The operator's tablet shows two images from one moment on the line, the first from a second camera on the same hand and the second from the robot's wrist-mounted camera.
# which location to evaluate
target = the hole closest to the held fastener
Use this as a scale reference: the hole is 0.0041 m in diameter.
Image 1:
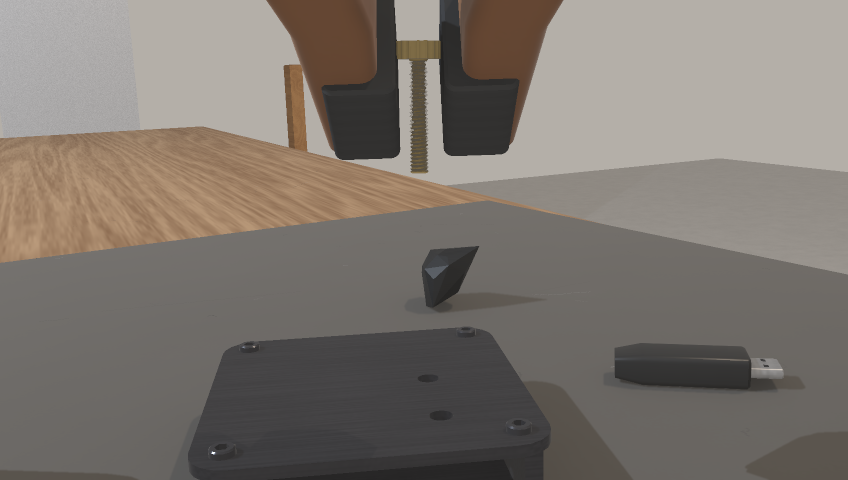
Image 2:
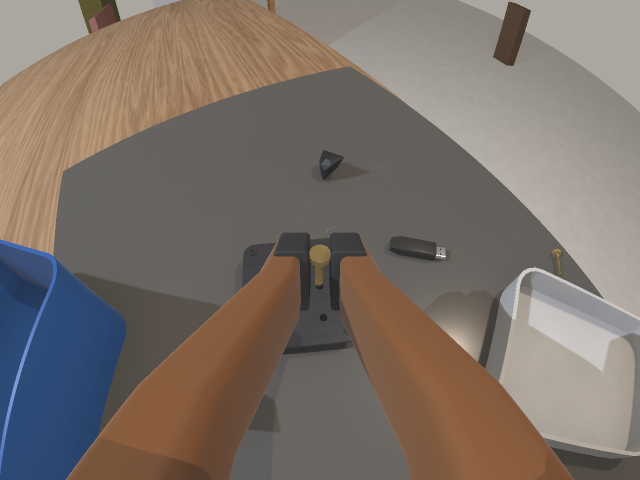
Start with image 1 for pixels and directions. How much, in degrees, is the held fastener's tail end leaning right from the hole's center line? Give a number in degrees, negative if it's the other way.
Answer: +1.5
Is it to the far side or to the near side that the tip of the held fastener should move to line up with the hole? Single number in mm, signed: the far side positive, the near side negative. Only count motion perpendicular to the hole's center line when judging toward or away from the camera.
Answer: +1.4
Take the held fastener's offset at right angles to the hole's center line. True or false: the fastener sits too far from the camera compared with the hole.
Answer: False
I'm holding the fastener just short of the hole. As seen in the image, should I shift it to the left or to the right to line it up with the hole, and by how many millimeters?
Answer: To the right, 2.3 mm
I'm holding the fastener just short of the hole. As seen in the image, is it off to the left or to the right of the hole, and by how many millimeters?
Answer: To the left, 2.3 mm
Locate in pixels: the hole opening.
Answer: (441, 415)
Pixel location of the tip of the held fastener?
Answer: (419, 172)
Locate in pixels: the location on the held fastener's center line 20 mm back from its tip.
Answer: (418, 43)
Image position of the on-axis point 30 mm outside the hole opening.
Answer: (435, 243)
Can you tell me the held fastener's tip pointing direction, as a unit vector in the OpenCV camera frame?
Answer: [0.01, 0.98, 0.20]
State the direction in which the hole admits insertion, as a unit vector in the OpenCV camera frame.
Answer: [0.03, 0.98, 0.20]
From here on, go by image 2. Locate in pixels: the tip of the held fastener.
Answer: (318, 282)
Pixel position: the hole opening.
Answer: (323, 317)
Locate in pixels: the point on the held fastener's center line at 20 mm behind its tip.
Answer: (320, 254)
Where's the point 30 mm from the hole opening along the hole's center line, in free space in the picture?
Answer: (324, 292)
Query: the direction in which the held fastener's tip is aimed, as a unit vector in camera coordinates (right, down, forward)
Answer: [-0.03, 0.57, 0.82]
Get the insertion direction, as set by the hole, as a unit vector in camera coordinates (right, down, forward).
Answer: [0.00, 0.57, 0.82]
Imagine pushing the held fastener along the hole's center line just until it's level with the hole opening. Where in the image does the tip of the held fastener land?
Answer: (318, 320)
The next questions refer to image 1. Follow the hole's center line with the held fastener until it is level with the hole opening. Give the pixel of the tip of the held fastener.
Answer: (427, 419)
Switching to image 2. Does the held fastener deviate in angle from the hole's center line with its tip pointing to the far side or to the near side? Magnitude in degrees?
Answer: near side, 0.1 degrees
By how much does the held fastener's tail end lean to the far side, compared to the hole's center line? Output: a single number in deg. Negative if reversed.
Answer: +0.1
